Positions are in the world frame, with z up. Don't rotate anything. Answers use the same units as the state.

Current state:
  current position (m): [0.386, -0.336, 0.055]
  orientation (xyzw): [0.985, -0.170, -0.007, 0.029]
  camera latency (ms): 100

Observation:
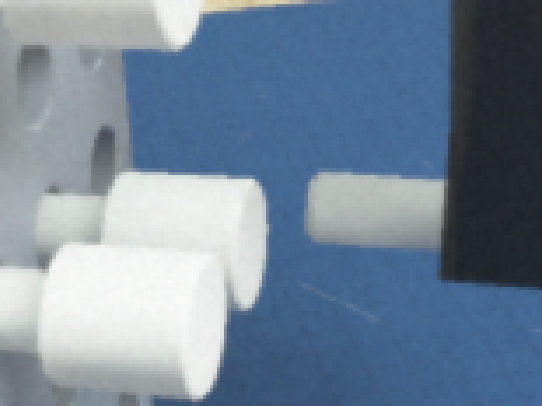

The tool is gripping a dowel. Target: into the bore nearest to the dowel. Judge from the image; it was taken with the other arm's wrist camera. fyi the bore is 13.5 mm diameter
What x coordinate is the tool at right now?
0.386
